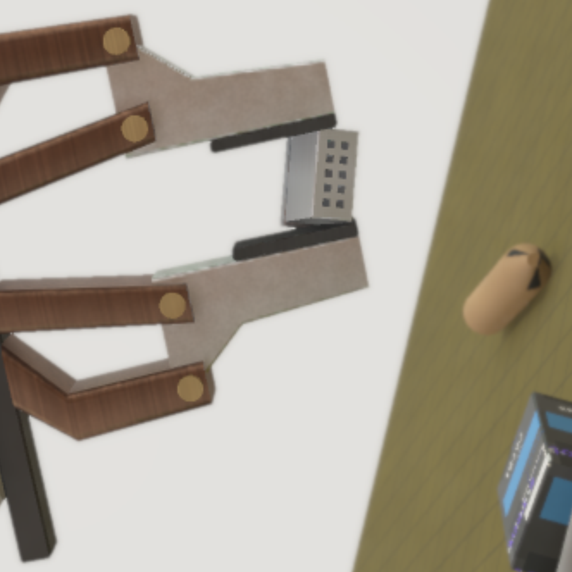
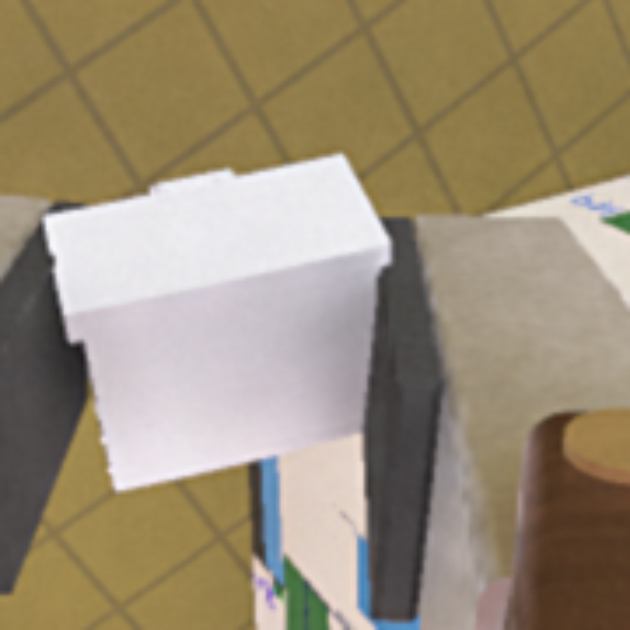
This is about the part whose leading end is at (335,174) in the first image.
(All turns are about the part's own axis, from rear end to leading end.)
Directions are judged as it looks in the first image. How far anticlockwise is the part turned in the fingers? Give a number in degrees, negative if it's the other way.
-18

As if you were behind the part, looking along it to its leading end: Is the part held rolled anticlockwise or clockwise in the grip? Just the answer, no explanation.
anticlockwise
